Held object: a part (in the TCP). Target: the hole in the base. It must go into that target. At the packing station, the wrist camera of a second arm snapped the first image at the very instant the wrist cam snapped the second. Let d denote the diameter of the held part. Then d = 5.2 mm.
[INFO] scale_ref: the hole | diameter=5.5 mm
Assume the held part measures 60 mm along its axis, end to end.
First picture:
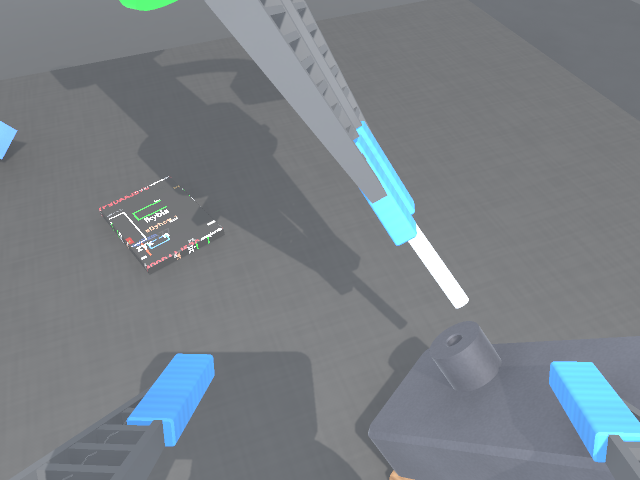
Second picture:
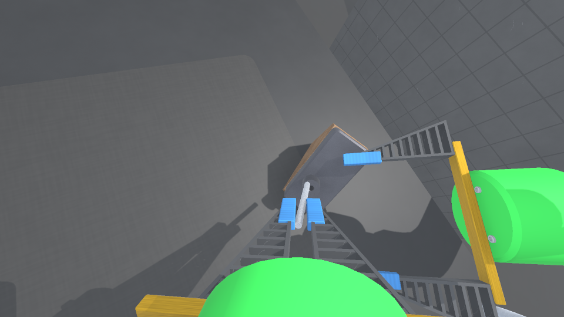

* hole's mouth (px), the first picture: [453, 339]
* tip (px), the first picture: [462, 303]
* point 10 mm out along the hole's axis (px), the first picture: [437, 315]
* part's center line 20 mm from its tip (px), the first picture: [426, 252]
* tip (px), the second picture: [307, 184]
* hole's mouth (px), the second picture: [310, 188]
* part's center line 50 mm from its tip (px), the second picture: [299, 216]
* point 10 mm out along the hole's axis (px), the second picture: [310, 193]
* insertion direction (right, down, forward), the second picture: [0.16, -0.29, 0.95]
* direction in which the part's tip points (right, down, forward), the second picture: [0.22, -0.32, 0.92]
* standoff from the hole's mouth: 8 mm
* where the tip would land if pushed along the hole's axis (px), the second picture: [307, 180]
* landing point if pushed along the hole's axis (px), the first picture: [475, 323]
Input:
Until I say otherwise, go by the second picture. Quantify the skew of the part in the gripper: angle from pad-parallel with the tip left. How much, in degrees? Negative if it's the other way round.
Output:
-8
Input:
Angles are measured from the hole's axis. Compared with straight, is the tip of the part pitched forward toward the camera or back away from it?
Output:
The tip is pitched forward toward the camera.
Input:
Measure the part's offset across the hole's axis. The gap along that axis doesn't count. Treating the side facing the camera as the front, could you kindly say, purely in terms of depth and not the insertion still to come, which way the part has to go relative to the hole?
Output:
Toward the back
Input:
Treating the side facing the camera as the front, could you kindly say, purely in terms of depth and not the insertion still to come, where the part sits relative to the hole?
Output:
In front of it
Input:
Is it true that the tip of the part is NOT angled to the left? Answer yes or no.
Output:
yes
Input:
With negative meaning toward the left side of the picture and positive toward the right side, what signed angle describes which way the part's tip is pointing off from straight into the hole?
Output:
+4°
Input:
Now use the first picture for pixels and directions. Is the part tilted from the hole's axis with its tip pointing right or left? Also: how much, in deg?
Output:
right, 1 degree
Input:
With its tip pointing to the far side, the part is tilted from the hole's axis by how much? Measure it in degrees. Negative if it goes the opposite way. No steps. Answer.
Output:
-4
